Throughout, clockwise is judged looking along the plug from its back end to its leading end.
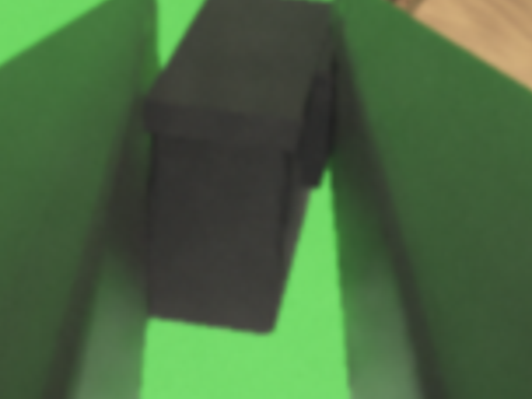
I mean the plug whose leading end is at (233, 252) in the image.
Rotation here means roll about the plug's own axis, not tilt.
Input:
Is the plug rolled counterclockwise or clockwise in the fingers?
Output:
Clockwise
